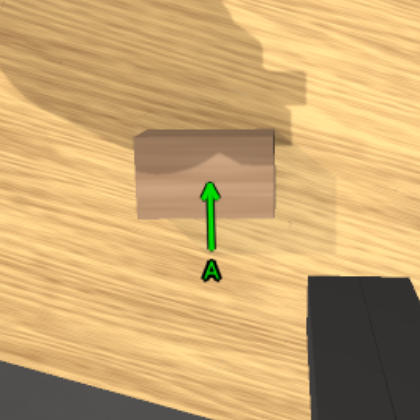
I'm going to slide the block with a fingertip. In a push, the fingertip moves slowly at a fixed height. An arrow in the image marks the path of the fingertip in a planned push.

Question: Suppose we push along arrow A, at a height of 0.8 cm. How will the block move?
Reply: It slides along with almost no turn.
